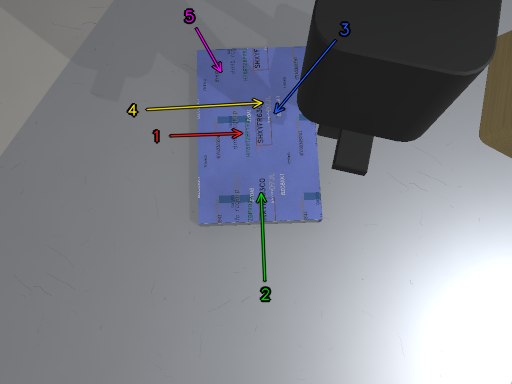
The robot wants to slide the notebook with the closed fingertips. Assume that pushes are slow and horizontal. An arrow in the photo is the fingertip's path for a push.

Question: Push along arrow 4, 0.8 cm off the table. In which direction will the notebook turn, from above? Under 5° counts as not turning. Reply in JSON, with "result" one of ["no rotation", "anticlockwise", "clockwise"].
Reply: {"result": "clockwise"}
